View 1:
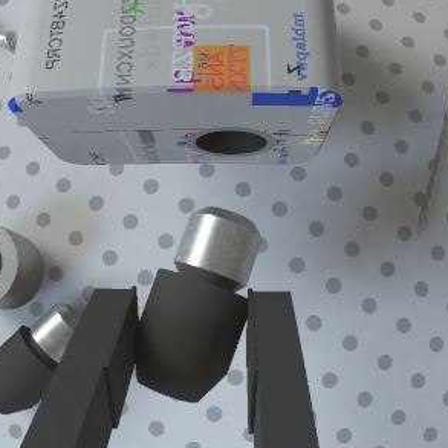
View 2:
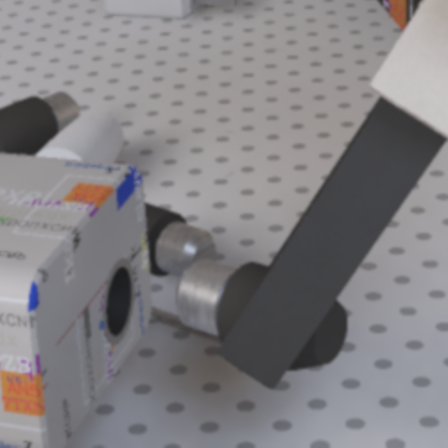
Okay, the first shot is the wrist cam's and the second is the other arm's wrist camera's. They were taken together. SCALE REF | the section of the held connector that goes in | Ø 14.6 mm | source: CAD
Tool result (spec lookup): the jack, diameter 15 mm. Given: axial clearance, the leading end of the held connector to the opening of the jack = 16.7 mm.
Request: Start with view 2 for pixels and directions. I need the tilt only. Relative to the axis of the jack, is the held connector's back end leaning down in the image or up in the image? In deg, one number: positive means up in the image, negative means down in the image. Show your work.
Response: Leading end at x=190, y=290
30 mm back along its center line: x=309, y=327
If it were straight, that would be at x=328, y=306
The difference has a component of 22.8 px down in the image
At about 5.03 px/mm, that's 22.8 / 5.03 = 4.5 mm
Its back end leans asin(4.5 / 30) = 9° that way, so its leading end points up in the image
Final answer: -9
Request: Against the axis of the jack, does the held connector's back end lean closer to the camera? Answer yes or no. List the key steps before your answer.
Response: If it were straight, the held connector would be seen about 72° from end-on
It's seen about 56° from end-on
Its back end leans 72 - 56 = 16° closer to the camera, so its leading end points farther from the camera
Final answer: yes
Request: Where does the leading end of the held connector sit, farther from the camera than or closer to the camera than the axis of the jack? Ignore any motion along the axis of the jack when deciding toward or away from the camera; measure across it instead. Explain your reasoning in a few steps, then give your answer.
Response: View 2: leading end at x=190, y=290, jack at x=119, y=301
View 1: leading end at x=230, y=216, jack at x=231, y=143
Let g be the gap along the axis, d the offset away from view 2's camera, and s the offset downward in view 2
s ≈ -4.1 mm
In view 2 it looks 14.7 mm out along the axis: 0.93 g + 0.35 d = 14.7
In view 1 it looks -0.2 mm across the axis (right is positive): 0.86 d - 0.51 s = -0.2
Solving: g = 16.8 mm, d = -2.7 mm
Final answer: closer
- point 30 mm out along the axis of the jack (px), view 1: x=230, y=287
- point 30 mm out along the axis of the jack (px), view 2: x=251, y=317
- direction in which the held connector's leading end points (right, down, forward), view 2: [-0.78, -0.14, 0.62]
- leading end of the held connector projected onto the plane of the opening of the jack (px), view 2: x=116, y=281
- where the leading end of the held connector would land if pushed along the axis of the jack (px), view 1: x=230, y=134
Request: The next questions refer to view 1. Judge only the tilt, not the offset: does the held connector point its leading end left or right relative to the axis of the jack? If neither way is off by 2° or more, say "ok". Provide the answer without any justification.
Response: right
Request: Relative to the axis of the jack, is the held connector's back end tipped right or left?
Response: left
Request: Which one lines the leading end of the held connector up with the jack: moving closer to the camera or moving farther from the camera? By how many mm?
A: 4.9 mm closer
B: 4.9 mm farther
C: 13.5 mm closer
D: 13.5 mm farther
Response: B
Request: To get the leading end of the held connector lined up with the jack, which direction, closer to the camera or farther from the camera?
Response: farther
